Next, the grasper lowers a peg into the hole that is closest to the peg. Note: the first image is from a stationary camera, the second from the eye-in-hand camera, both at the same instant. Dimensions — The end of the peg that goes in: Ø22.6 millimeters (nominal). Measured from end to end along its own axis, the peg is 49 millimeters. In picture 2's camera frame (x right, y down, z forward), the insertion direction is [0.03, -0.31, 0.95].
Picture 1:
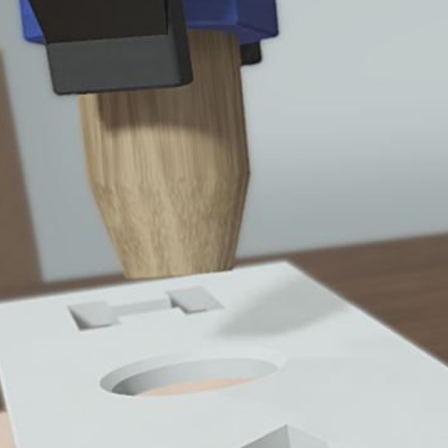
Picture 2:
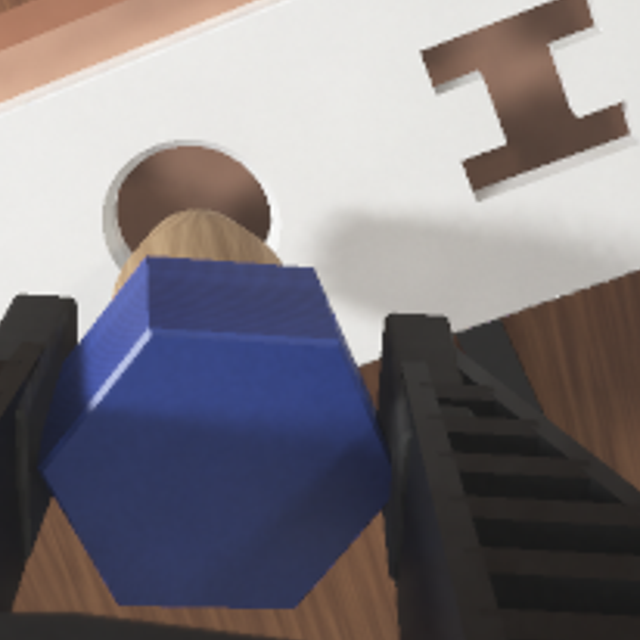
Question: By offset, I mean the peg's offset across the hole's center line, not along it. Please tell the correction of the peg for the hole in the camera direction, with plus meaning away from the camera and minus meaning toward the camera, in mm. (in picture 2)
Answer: +1 mm
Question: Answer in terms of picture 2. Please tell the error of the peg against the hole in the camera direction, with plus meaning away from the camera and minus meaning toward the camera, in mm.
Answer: -1 mm
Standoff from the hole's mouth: 14 mm
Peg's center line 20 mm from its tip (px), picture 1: (165, 132)
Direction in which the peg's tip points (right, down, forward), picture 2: [-0.12, -0.32, 0.94]
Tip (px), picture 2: (196, 259)
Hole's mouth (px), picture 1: (194, 370)
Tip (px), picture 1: (180, 274)
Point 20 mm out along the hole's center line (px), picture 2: (175, 283)
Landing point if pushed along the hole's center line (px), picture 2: (205, 221)
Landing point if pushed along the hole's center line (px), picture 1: (194, 366)
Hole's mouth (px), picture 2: (191, 224)
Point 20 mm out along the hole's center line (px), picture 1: (173, 232)
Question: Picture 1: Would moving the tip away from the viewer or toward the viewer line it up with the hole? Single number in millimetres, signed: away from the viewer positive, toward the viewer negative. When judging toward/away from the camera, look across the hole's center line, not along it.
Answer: -2
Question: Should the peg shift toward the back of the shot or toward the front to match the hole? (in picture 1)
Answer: Toward the front
